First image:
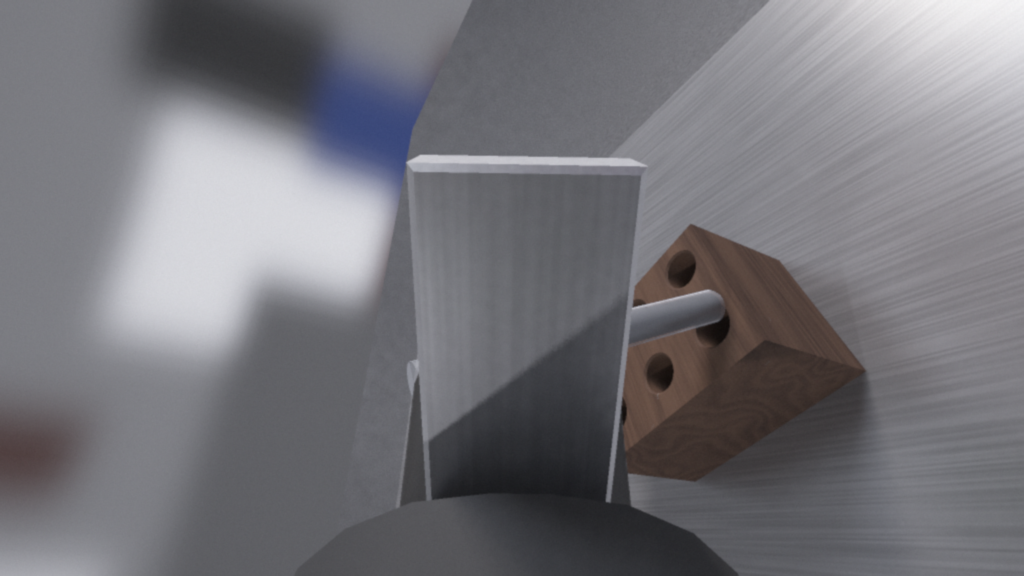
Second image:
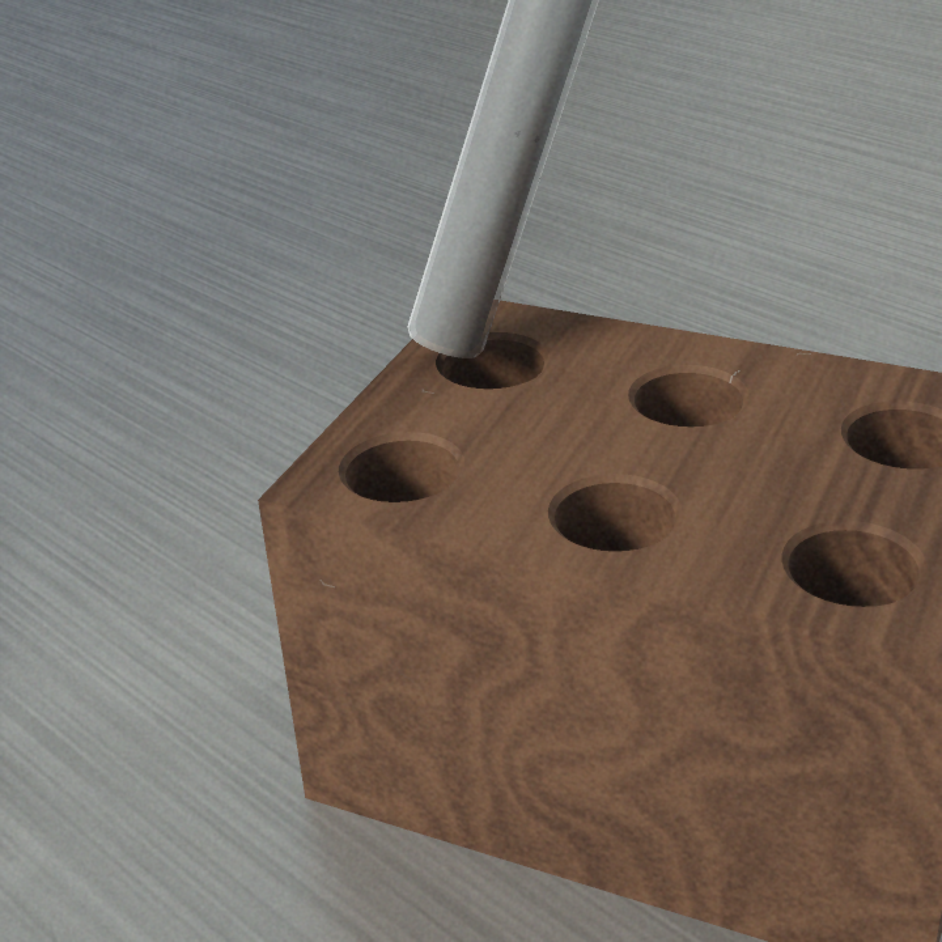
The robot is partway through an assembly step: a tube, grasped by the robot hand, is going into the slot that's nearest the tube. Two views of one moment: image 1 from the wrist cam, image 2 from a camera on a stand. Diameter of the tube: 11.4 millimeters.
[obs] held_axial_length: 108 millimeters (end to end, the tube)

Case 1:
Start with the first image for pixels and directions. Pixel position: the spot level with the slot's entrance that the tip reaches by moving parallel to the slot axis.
[719, 307]
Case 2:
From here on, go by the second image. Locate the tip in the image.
[443, 344]
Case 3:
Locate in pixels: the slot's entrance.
[492, 359]
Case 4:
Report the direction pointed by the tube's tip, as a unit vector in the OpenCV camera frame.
[-0.30, 0.89, 0.35]
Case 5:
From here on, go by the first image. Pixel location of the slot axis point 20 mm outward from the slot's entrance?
[668, 312]
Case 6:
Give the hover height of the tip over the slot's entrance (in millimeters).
3.2 mm
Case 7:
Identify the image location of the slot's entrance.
[710, 325]
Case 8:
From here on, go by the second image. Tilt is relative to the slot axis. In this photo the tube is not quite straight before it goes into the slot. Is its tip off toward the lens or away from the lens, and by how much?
Toward the lens, 13°
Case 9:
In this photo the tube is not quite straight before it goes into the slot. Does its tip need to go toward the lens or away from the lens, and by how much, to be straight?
Away from the lens, 13°
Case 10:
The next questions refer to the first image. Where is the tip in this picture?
[712, 305]
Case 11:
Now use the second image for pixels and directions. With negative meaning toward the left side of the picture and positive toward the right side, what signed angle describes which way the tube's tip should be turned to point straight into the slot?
+21°
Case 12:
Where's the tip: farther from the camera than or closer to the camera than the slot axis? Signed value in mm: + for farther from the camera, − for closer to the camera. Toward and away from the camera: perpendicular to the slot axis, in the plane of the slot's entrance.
-0.2
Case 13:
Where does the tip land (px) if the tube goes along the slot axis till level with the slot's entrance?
[445, 363]
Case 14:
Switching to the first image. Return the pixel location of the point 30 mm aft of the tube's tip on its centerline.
[649, 322]
